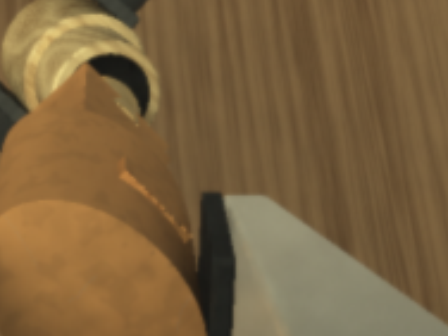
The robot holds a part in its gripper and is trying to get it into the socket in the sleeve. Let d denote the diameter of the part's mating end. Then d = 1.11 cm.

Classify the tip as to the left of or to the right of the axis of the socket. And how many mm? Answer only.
1.7 mm left

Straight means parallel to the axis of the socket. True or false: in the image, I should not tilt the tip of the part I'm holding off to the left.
False

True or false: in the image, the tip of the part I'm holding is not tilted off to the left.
True

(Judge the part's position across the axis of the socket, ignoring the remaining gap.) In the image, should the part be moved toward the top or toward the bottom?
Top

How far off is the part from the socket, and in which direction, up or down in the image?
0.9 mm down

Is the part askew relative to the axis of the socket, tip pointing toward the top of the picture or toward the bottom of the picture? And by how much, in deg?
2.4° up

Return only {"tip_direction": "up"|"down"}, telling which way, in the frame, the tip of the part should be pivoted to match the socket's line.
{"tip_direction": "down"}
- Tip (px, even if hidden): (98, 108)
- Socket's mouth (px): (107, 97)
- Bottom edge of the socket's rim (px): (107, 141)
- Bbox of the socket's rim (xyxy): [63, 52, 150, 142]
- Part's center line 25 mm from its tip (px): (96, 185)
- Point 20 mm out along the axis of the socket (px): (157, 146)
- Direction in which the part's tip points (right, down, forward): [0.03, -0.17, 0.98]
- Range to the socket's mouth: 17.3 cm
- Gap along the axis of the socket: 1.5 mm
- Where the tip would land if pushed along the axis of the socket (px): (95, 105)
